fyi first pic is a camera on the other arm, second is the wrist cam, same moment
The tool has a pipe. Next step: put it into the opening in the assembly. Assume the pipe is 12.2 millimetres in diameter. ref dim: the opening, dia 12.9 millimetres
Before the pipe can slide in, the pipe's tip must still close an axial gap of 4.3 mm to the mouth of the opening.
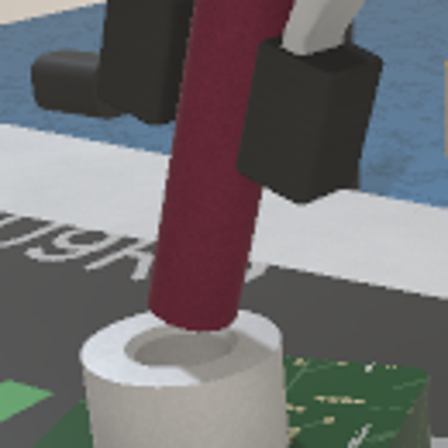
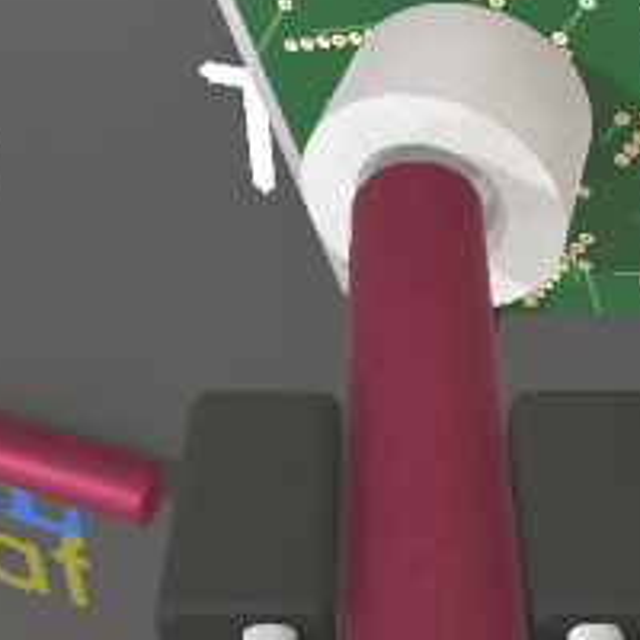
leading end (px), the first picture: [192, 306]
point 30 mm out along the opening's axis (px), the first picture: [157, 122]
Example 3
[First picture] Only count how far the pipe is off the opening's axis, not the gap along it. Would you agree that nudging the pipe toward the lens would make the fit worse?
No
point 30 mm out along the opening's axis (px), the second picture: [325, 475]
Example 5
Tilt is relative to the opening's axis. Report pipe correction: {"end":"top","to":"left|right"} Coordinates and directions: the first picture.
{"end":"top","to":"left"}
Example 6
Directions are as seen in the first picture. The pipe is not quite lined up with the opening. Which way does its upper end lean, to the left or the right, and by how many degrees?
To the right, 14°
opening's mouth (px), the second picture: [429, 206]
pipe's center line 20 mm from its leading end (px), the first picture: [216, 172]
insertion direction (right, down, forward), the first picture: [0.05, 0.90, 0.42]
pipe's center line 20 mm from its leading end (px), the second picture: [422, 391]
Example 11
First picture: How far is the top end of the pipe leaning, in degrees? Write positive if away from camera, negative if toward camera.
-11°
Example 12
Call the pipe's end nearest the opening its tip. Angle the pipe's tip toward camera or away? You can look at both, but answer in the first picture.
toward
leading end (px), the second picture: [416, 213]
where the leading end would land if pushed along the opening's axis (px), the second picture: [428, 182]
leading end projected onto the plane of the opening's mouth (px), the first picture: [195, 335]
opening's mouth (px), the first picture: [181, 343]
